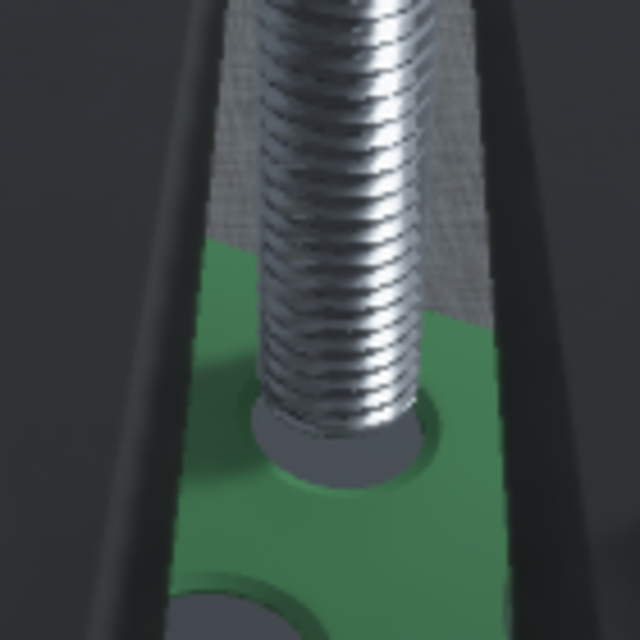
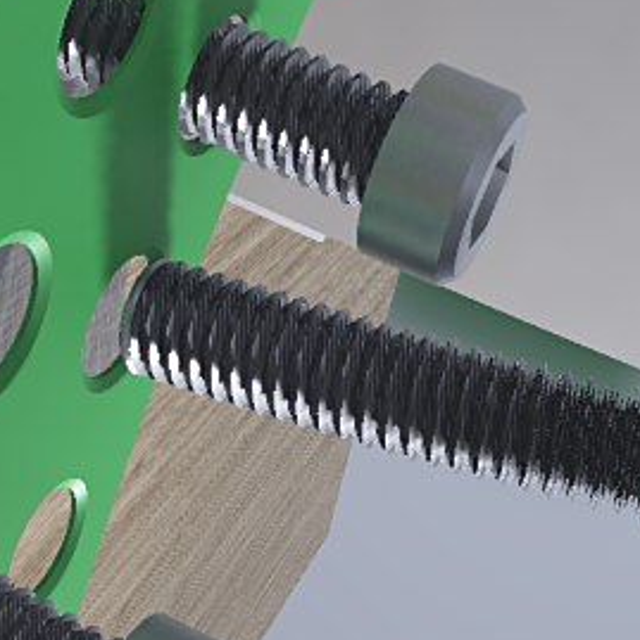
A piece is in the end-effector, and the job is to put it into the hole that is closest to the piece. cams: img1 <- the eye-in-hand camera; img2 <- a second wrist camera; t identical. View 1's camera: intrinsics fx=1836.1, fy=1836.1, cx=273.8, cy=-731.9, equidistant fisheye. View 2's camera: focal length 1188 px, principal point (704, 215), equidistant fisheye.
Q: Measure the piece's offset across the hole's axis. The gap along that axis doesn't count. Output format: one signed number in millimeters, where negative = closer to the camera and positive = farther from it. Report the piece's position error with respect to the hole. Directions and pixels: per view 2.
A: 3
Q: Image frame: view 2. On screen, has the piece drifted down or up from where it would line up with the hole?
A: Up
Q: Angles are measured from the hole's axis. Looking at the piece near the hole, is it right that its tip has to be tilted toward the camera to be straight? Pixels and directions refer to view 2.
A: Yes
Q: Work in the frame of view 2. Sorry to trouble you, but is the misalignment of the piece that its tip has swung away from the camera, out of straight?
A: Yes
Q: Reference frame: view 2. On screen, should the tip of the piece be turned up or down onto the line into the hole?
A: up
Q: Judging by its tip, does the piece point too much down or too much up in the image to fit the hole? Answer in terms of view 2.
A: down
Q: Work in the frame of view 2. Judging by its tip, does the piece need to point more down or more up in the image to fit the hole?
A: up
